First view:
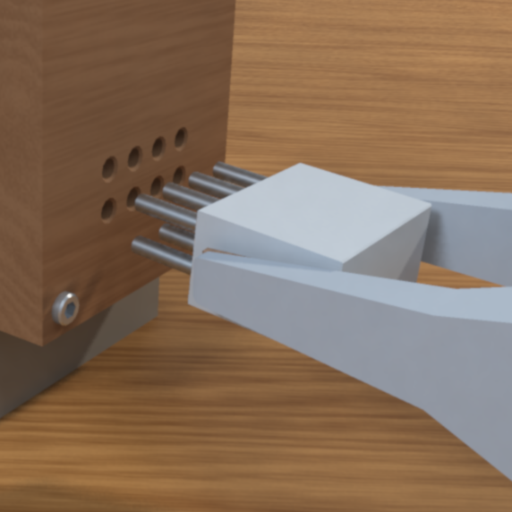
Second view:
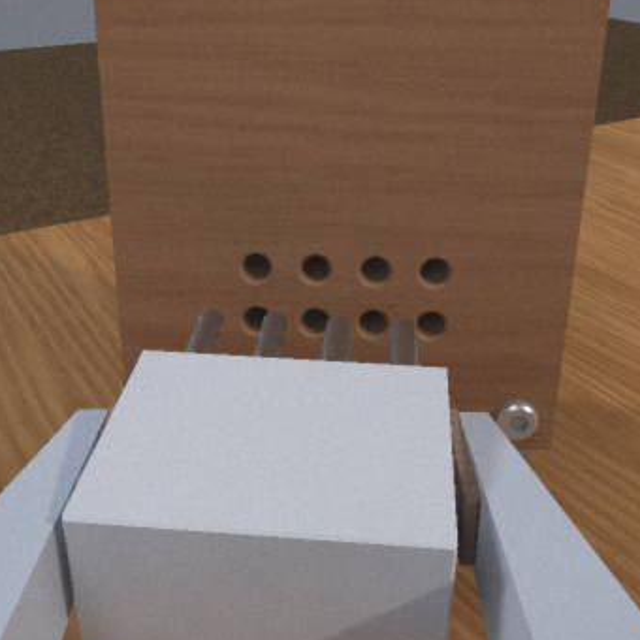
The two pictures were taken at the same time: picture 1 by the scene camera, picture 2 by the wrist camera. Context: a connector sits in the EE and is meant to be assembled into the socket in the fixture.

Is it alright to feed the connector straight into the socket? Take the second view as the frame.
Not yet. Tilt the connector's tail end 3.2° right and 3.0° to the near side, pivoting on its tip. Move the connector 4.5 mm right and 2.8 mm to the near side. Then slide it straight in.
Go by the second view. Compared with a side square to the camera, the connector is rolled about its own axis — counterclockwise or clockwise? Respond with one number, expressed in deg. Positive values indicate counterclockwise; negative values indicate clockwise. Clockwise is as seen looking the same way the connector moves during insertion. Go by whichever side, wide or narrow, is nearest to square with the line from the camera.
+8.9
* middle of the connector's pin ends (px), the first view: (178, 205)
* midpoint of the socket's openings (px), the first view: (146, 173)
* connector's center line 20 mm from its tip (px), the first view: (272, 238)
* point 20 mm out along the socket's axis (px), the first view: (238, 197)
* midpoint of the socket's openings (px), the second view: (344, 297)
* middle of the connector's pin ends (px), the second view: (306, 351)
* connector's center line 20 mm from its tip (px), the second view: (287, 452)
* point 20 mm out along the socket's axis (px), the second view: (343, 374)
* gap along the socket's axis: 10.3 mm
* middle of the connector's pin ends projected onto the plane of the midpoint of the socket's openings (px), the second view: (310, 314)
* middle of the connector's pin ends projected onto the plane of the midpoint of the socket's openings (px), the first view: (132, 192)
